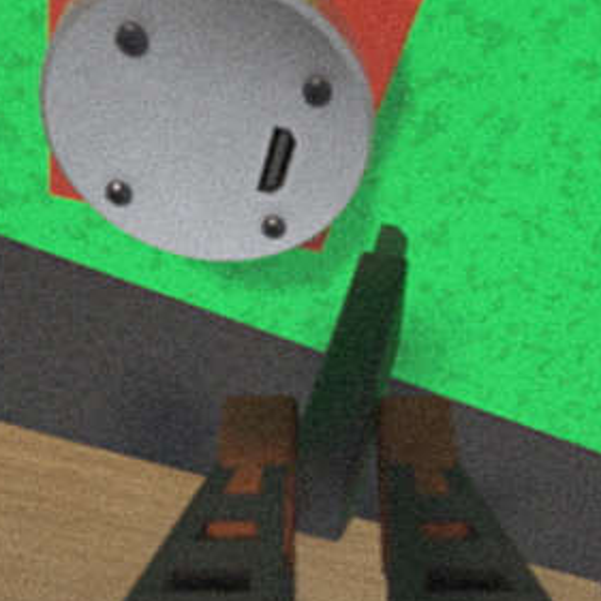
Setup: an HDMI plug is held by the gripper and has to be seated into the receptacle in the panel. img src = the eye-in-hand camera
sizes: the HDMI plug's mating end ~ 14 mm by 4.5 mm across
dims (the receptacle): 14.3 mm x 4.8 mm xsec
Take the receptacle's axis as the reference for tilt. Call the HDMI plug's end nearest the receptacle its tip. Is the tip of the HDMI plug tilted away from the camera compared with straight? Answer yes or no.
yes
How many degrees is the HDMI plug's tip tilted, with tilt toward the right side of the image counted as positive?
16°
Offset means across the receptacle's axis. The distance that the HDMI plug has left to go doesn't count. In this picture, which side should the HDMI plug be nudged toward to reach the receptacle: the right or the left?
It should be nudged toward the left.
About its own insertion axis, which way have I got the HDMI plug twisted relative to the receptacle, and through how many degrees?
Counterclockwise, through 18 degrees.
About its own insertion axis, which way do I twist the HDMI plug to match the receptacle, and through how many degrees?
Clockwise, through 18 degrees.
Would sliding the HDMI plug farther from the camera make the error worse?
Yes
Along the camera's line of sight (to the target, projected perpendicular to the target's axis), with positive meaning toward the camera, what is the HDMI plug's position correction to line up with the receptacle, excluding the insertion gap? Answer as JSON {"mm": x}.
{"mm": 1.9}
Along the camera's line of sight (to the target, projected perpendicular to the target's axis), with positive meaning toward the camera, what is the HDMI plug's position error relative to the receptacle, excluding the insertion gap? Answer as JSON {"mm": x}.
{"mm": -1.9}
